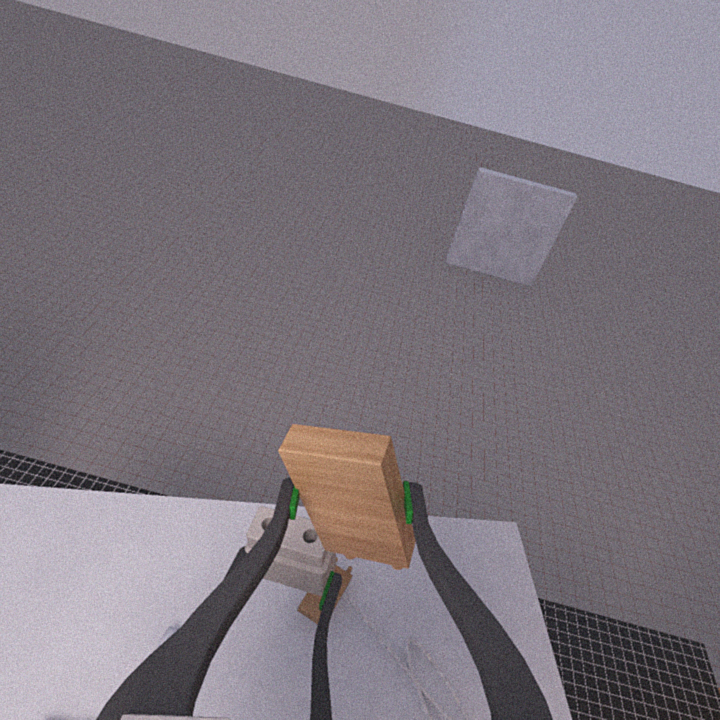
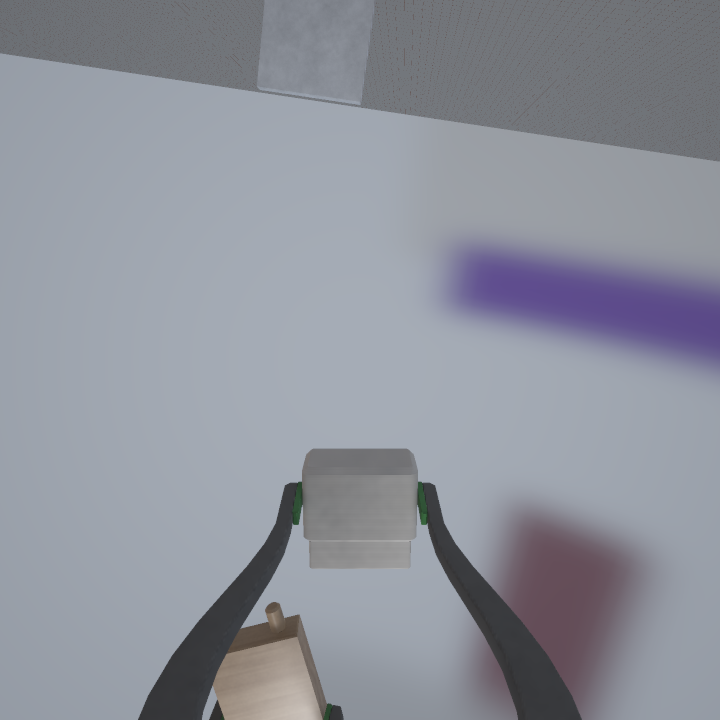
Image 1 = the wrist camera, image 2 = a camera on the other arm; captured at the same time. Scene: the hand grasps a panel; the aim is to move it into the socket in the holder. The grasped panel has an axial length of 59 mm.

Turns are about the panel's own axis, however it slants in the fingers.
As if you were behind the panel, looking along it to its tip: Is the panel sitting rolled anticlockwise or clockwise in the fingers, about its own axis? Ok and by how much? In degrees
17.1° clockwise
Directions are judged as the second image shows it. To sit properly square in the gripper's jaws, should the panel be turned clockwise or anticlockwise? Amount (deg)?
17.1° clockwise
